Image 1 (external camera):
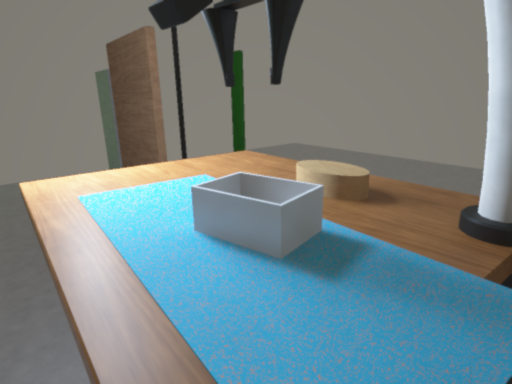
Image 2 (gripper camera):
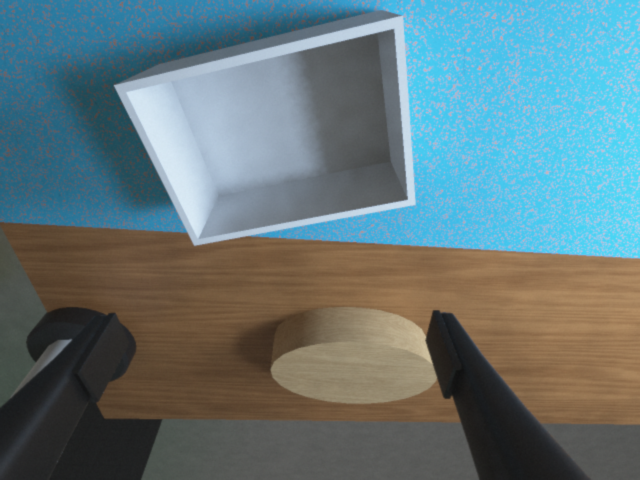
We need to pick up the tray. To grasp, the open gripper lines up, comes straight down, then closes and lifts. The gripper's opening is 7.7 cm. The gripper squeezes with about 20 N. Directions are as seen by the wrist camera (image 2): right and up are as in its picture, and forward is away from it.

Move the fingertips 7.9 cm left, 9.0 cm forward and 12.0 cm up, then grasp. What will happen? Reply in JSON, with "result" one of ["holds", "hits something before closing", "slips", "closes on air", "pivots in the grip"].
{"result": "hits something before closing"}

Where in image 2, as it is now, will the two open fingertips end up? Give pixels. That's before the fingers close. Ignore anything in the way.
[63, 45] and [217, 45]
